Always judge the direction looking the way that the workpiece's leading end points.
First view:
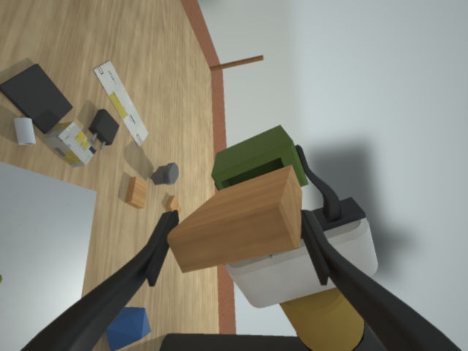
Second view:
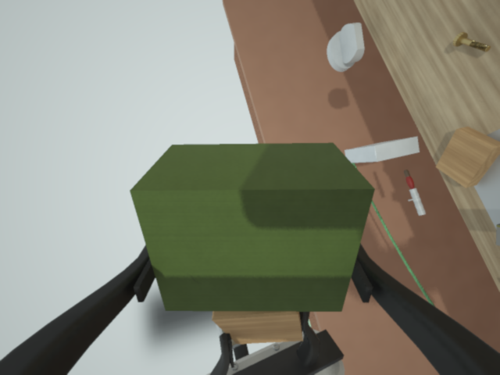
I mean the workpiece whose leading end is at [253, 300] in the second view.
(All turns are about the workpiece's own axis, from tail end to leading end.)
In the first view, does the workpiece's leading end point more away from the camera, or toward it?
Away

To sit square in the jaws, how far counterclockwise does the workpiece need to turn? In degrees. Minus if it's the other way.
-23

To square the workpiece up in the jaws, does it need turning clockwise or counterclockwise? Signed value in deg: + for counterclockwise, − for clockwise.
-23
